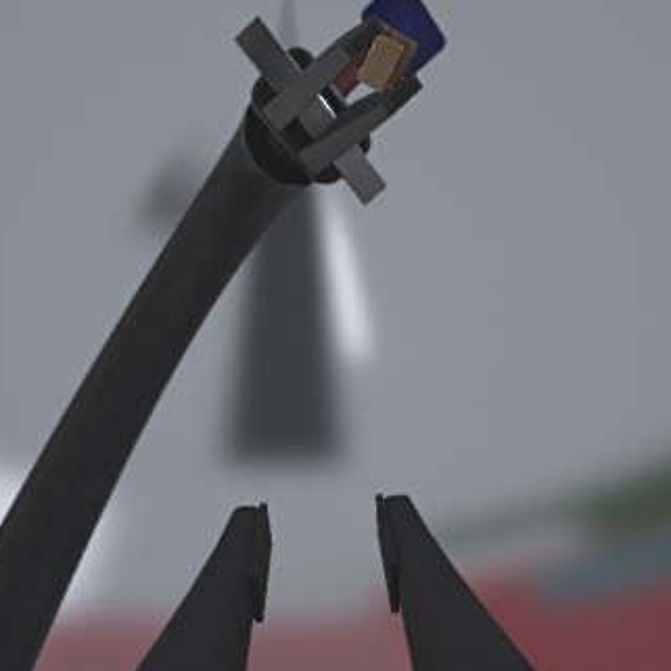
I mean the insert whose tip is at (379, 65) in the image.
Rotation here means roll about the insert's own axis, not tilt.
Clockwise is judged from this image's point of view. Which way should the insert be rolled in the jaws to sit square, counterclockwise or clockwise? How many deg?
24° clockwise
